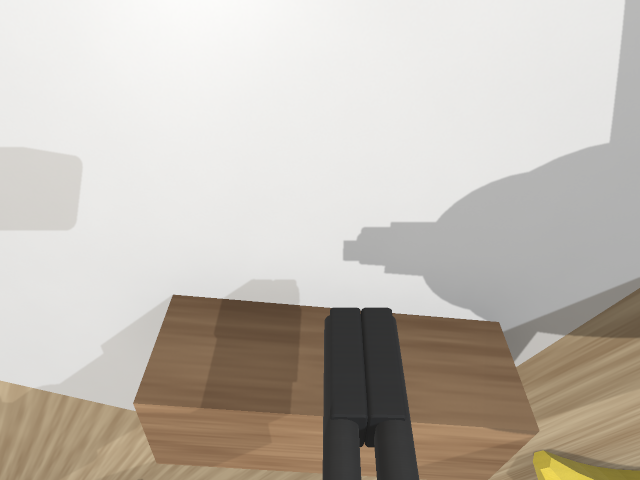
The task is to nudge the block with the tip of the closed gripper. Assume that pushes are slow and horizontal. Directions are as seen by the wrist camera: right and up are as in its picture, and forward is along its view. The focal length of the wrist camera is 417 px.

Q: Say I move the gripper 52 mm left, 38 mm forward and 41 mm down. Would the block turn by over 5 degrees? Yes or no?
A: Yes
